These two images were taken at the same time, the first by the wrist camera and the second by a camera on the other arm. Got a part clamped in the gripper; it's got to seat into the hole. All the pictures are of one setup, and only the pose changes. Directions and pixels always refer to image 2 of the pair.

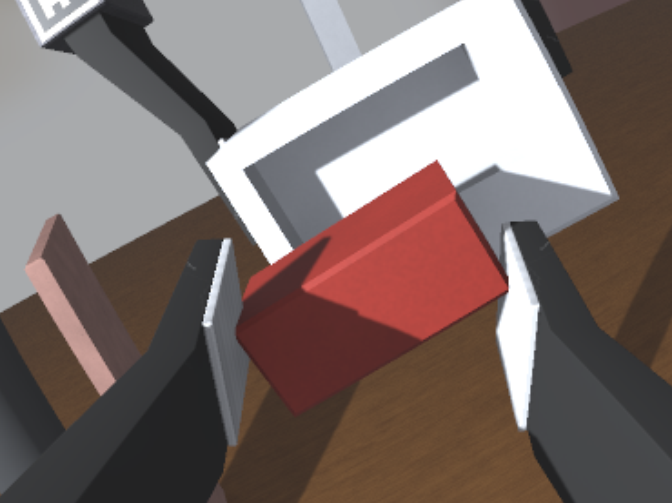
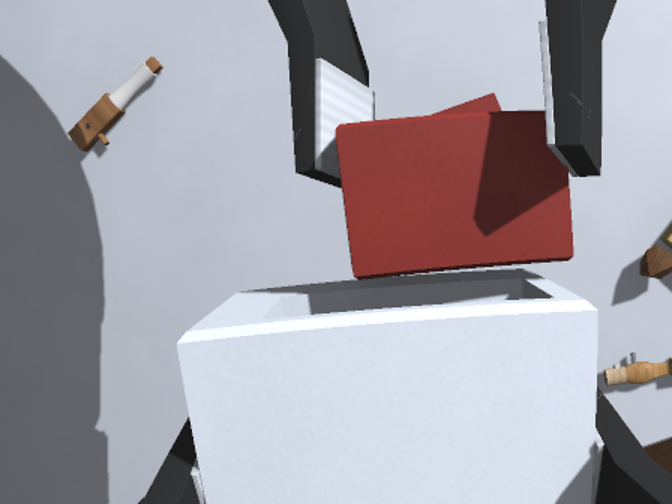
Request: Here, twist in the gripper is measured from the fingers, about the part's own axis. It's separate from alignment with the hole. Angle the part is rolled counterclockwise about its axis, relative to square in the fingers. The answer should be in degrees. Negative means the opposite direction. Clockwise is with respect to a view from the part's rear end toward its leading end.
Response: +30
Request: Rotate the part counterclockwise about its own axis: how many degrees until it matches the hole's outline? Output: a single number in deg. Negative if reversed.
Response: -3
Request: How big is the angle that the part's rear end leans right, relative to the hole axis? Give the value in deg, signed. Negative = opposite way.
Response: -1
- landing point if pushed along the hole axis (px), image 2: (459, 280)
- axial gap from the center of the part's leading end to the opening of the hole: 3 mm

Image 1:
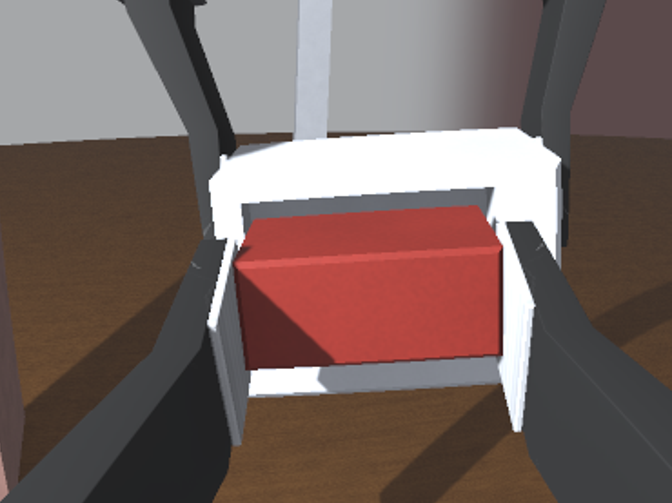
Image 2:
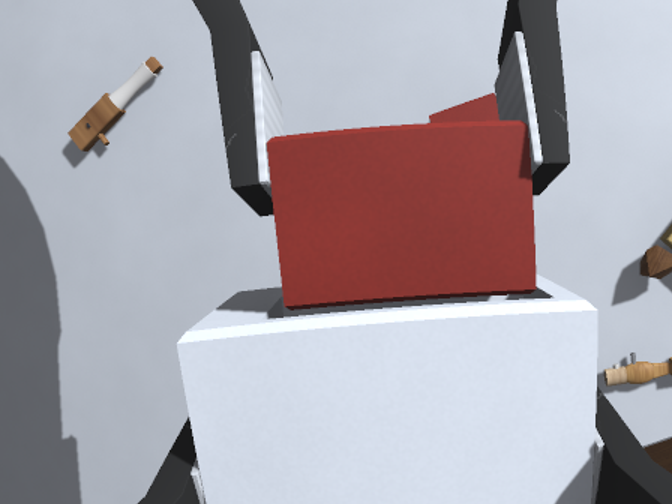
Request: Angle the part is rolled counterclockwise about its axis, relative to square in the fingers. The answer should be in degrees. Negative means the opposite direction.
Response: 0
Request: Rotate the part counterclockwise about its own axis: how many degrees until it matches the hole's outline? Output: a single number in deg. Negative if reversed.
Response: 0
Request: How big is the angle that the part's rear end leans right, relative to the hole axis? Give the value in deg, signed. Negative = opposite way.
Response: 0
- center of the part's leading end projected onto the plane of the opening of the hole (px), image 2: (408, 294)
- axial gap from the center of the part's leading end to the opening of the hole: 0 mm
